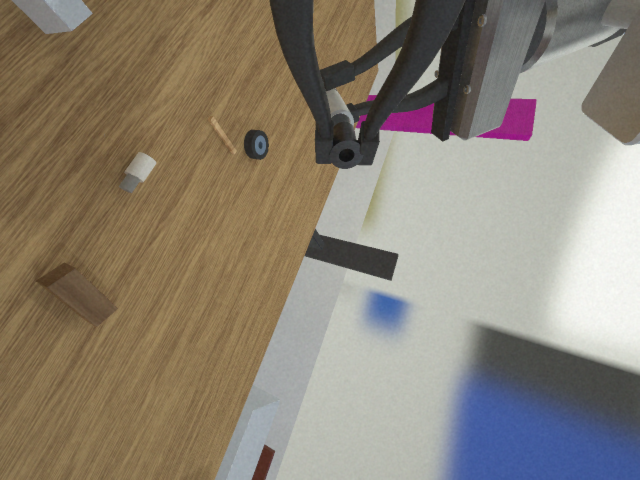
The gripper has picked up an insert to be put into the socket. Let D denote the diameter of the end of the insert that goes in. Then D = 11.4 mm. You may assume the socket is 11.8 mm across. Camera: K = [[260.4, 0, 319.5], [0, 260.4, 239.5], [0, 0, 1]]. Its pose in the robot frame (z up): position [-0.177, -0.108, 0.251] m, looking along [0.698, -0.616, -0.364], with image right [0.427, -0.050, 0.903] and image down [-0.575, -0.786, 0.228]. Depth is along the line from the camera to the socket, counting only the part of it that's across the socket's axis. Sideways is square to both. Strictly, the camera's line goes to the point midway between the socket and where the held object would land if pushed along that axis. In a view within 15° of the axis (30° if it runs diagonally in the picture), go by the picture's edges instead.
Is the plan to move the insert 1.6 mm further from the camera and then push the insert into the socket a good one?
No. Swing the insert's rear end 10° to the right, pivoting on its tip. Then make that move, and push it straight in.

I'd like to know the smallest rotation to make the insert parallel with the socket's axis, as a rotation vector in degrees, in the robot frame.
[-4, 9, -2]

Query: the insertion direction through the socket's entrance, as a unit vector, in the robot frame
[0.79, 0.22, -0.58]
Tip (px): [342, 132]
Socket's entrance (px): [339, 125]
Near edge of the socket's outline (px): [334, 115]
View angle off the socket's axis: 31°
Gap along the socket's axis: 10.3 mm
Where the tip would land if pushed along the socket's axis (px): [337, 122]
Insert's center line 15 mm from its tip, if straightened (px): [351, 149]
